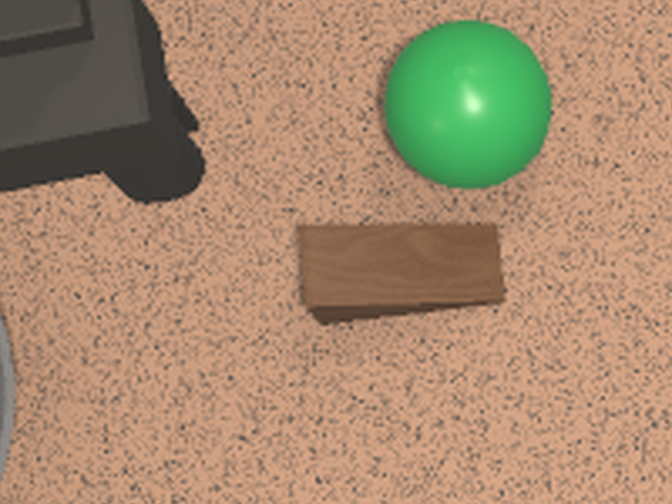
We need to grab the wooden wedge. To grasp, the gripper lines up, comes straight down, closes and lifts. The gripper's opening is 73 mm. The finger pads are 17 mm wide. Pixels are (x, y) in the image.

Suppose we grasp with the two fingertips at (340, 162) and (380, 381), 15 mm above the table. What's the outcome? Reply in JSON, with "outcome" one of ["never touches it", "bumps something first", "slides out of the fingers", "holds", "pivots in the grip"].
{"outcome": "holds"}
